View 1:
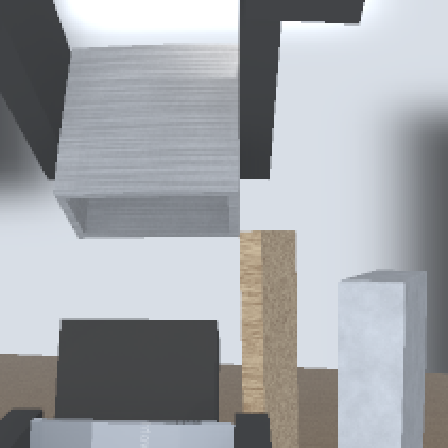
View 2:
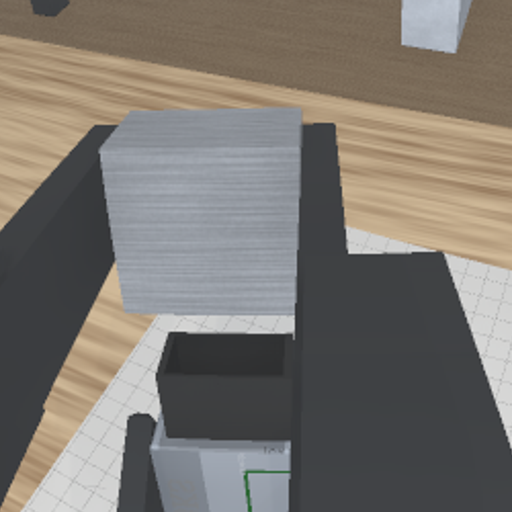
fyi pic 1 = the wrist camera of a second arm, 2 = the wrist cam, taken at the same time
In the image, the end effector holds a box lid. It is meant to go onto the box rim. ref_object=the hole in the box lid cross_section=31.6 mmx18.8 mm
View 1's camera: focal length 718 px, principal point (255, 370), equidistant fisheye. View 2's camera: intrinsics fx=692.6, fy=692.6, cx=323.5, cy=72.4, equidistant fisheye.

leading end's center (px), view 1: (151, 216)
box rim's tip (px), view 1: (143, 331)
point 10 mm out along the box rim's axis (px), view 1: (146, 283)
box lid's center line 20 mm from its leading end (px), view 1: (156, 131)
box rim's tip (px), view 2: (226, 354)
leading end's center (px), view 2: (220, 285)
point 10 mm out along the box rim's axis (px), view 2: (222, 319)
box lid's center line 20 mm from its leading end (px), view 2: (212, 199)
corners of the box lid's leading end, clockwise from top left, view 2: (148, 258), (306, 257), (306, 315), (124, 314)
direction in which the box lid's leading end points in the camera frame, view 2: [0.02, 0.97, 0.25]
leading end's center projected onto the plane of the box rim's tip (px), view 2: (228, 369)
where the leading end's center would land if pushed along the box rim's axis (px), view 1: (145, 323)
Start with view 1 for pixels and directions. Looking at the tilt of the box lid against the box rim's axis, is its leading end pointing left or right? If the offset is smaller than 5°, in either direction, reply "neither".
neither
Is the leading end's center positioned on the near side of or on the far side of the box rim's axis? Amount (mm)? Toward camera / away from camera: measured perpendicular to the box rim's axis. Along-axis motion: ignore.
5.6 mm to the near side
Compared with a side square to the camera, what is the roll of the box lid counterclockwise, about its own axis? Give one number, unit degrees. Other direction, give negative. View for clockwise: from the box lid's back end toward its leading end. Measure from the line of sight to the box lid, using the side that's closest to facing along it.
-8.0
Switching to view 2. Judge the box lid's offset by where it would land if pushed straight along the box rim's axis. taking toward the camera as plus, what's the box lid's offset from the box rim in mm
+5.6 mm
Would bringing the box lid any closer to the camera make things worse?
Yes
